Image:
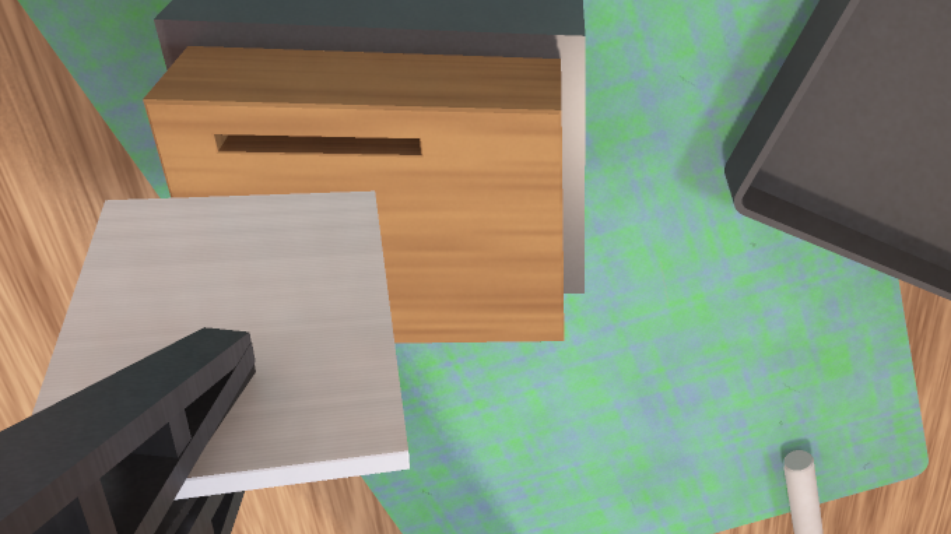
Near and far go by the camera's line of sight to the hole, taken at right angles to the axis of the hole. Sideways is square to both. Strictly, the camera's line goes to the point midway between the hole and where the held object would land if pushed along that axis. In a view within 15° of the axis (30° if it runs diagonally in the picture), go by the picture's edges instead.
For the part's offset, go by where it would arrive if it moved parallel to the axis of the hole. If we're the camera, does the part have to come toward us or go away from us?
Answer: away from us
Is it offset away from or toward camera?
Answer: Toward
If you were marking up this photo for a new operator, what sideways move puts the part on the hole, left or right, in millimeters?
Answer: Right, 6.4 mm
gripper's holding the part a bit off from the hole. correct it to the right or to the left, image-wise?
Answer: to the right
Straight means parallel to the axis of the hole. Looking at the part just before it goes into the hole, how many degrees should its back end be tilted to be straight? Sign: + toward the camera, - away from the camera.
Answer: -7°
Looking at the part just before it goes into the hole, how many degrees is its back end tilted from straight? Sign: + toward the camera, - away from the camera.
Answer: +7°
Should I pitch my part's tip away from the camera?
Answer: No.
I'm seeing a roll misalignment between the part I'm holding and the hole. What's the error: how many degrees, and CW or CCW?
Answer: 3° CW
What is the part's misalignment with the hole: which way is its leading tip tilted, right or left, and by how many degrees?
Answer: Left, 9 degrees
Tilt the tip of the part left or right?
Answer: Right
